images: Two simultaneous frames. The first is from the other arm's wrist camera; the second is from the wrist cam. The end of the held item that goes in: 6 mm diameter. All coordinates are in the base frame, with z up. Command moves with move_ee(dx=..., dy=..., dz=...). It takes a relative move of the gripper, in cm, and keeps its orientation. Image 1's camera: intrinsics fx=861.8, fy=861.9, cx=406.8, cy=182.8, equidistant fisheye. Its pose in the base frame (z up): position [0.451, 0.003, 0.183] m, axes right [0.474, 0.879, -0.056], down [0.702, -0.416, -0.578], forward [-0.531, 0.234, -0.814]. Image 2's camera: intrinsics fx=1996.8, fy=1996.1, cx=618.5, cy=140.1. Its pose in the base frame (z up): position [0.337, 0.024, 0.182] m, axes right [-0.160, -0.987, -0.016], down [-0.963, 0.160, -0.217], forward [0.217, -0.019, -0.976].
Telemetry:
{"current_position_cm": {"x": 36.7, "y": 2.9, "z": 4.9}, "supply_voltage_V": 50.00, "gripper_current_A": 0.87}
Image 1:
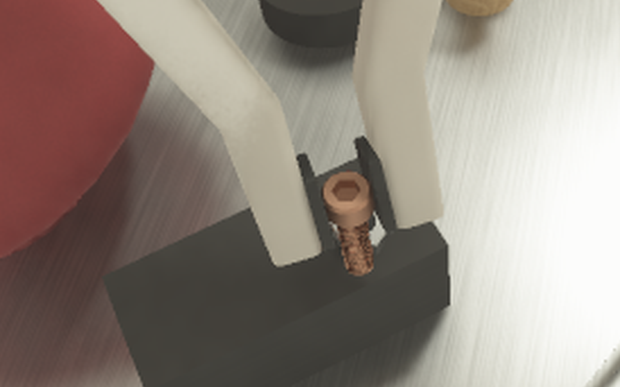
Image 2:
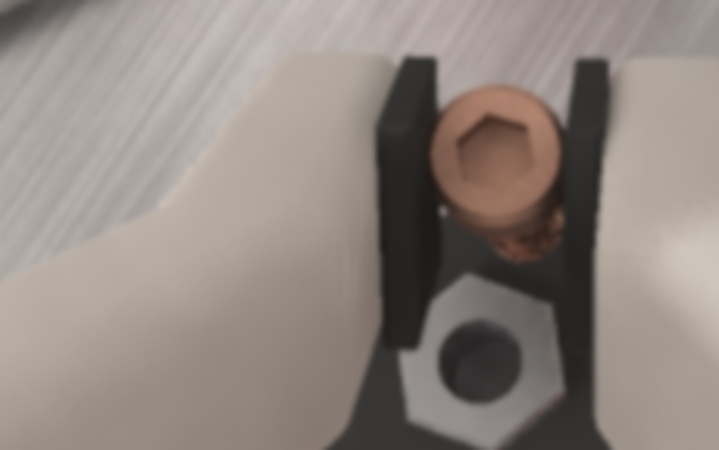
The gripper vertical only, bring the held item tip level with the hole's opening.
move_ee(dx=0.0, dy=0.0, dz=-0.1)

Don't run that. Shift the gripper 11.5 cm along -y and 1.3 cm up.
move_ee(dx=0.0, dy=-11.5, dz=1.3)
